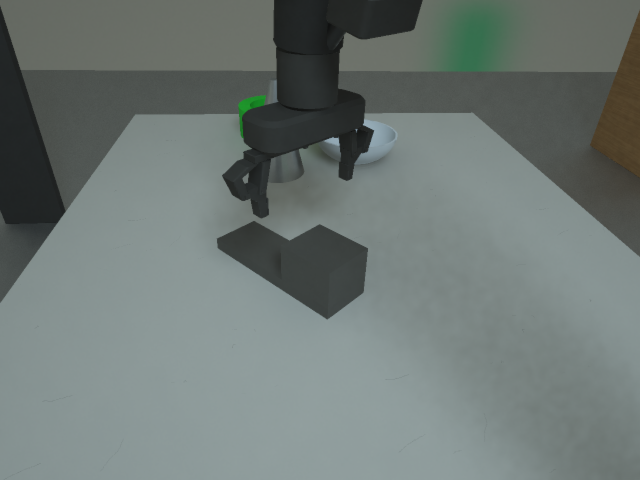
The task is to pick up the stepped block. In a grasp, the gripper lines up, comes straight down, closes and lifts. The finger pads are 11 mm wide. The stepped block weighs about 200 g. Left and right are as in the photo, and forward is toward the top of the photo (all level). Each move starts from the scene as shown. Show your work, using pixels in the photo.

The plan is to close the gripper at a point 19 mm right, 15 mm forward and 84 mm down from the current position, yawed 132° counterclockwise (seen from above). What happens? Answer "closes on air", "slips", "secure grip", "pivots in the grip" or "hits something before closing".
Open fingertips: (278, 260) and (371, 265)
Their height above the table: 10 mm
Way in: a finger hits the stepped block at (277, 262).
Answer: hits something before closing

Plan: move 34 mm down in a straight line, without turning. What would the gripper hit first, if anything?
Path of the gripper's tip: (306, 194) to (305, 228)
Height above the table: 95 mm to 61 mm
Nothing is in the way.
Answer: Nothing

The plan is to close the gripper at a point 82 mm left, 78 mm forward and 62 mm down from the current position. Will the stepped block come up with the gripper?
Open fingertips: (193, 224) and (264, 196)
Their height above the table: 33 mm
Way in: clear.
Between the pads: nothing. They close 101 mm to the side of it.
Answer: No.

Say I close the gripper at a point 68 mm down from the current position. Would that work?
Open fingertips: (267, 279) and (338, 240)
Their height above the table: 27 mm
Way in: clear.
The fingers overlap it by 25 mm from their tips.
Width at the pads: 51 mm
Once gripped, the pads press on it head-on.
Weight: about 200 g
Center of mass: (305, 264), 4 mm horizontally from the middle of where it's gripped
The pads can hold that.
Answer: Yes

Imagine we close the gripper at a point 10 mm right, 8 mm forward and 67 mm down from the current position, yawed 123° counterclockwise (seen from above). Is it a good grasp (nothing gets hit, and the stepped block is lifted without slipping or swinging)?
Open fingertips: (270, 246) and (363, 259)
Their height above the table: 28 mm
Way in: clear.
The fingers overlap it by 24 mm from their tips.
They meet a corner or a slope.
That's too steep for friction to hold.
Answer: No.
